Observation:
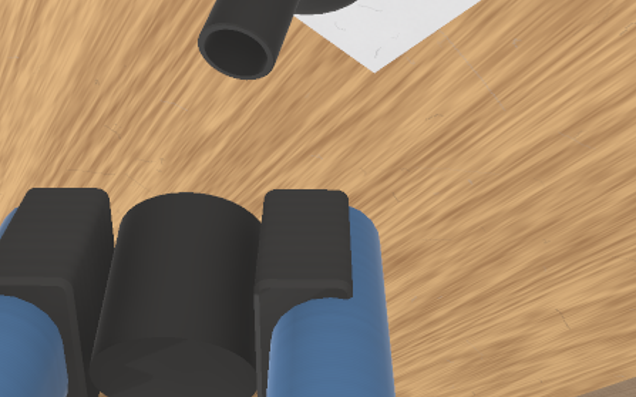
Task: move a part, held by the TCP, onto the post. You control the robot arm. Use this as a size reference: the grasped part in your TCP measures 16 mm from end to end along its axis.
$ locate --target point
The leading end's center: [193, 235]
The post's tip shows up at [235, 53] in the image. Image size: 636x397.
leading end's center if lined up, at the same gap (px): [160, 228]
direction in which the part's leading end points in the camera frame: [0.02, -0.67, 0.75]
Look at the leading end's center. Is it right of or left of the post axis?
right
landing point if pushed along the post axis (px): [264, 58]
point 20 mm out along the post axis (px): [181, 178]
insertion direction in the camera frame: [0.25, -0.69, 0.68]
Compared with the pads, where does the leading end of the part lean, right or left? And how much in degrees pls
0°
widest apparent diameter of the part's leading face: 147 px
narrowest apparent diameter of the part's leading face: 84 px
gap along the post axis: 26.6 mm
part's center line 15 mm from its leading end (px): [175, 371]
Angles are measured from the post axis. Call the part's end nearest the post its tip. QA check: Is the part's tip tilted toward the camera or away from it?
The tip is tilted 7° away from the camera.
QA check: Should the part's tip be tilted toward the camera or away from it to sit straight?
The tip should be tilted 7° toward the camera.
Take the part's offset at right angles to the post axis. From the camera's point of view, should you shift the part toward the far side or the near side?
The far side
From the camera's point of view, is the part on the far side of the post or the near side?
The near side
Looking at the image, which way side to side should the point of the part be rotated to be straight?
Right
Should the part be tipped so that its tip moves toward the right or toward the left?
Its tip should move toward the right.
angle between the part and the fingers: 19°
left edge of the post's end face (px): [198, 37]
